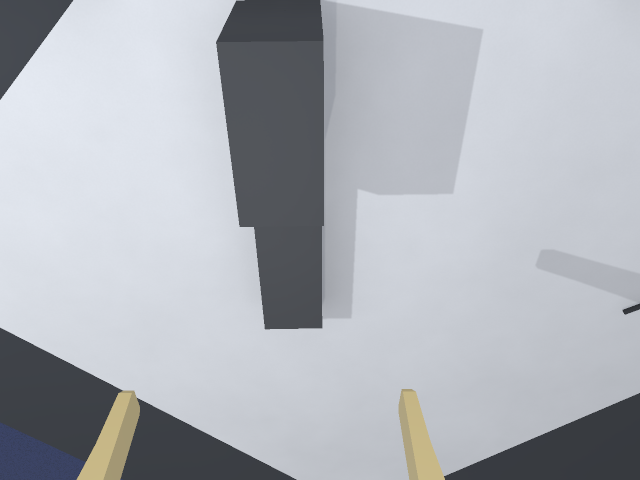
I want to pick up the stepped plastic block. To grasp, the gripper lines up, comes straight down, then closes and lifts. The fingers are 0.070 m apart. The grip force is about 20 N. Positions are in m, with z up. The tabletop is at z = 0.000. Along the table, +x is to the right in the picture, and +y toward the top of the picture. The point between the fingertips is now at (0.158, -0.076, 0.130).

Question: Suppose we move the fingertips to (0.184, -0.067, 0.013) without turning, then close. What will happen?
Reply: A finger hits the stepped plastic block on the way in.
